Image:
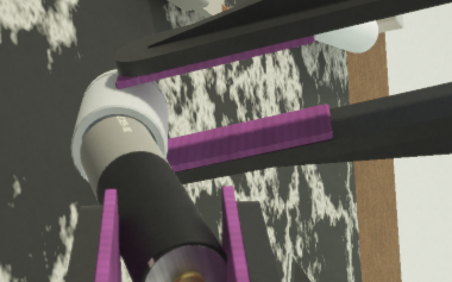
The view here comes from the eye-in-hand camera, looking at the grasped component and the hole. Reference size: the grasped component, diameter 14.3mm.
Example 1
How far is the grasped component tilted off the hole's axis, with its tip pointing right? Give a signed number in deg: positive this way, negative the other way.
-15

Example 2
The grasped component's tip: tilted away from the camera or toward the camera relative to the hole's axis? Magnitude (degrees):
Away, 4 degrees

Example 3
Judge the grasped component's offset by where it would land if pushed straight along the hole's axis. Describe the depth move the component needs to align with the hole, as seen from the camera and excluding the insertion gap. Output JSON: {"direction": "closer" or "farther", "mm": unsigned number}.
{"direction": "farther", "mm": 9.6}

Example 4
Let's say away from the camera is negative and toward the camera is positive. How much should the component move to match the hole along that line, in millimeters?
-9.6 mm
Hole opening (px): (118, 151)
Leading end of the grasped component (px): (116, 151)
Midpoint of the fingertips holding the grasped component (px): (170, 232)
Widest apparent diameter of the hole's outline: 79 px
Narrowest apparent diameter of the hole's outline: 72 px
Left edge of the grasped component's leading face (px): (80, 148)
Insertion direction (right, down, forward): [0.03, -0.56, 0.83]
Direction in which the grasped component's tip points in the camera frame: [-0.24, -0.53, 0.81]
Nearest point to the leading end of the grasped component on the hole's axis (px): (111, 195)
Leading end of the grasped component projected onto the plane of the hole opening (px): (123, 109)
